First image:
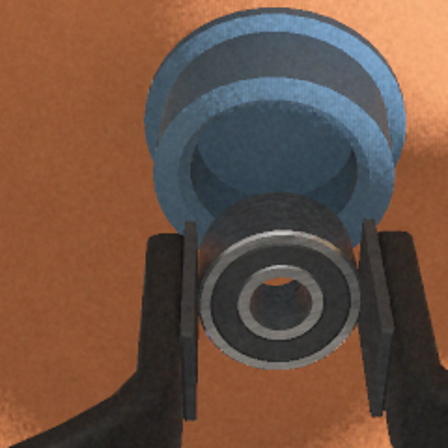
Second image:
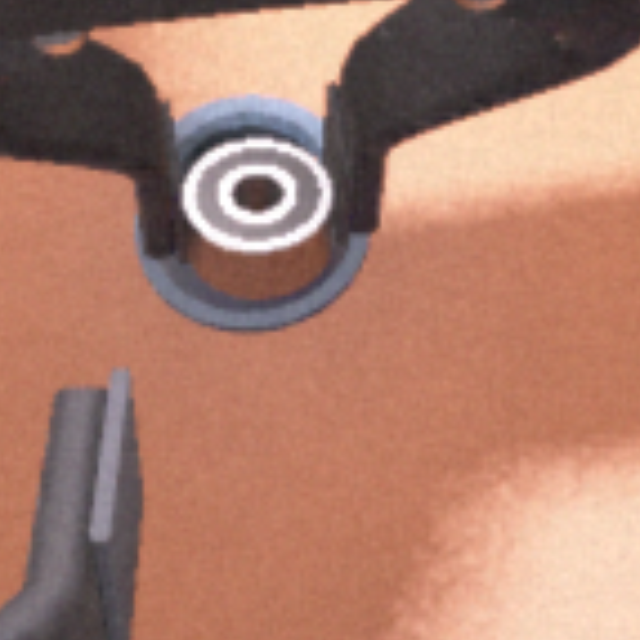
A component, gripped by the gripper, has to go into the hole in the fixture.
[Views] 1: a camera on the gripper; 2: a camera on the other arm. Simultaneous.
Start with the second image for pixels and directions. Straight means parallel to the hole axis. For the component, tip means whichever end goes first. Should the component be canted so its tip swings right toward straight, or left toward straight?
Right

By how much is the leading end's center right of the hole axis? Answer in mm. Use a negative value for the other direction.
+0.5

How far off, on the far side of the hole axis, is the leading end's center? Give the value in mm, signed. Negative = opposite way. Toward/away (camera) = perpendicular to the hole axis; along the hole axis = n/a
-9.4

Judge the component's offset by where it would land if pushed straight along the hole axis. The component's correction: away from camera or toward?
Away from the camera.

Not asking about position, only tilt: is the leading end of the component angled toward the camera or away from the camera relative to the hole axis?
Toward
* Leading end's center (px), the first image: (275, 260)
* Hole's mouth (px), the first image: (273, 180)
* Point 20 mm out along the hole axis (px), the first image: (270, 320)
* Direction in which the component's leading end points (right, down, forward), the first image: [-0.06, -0.39, 0.92]
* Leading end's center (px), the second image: (259, 242)
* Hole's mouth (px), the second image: (245, 181)
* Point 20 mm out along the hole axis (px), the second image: (231, 78)
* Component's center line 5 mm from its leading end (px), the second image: (258, 212)
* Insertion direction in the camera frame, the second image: [0.00, 0.55, 0.84]
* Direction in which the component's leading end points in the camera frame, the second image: [-0.04, 0.69, 0.73]
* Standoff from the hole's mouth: 1.6 mm
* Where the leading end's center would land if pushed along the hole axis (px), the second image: (260, 249)
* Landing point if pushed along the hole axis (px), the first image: (276, 250)
